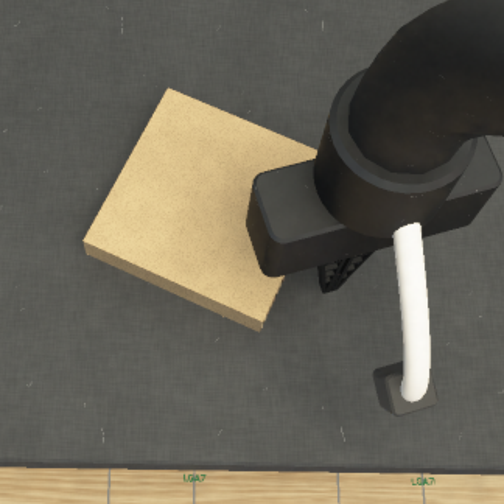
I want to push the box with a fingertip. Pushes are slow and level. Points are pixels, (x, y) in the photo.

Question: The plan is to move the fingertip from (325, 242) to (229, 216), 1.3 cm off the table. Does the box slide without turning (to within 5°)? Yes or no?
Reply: Yes
